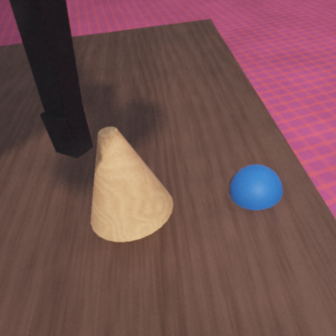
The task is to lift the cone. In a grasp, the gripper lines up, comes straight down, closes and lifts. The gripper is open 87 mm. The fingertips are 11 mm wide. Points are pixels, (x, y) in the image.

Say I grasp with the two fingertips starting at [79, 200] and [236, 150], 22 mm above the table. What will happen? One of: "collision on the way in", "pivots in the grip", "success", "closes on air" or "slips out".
success
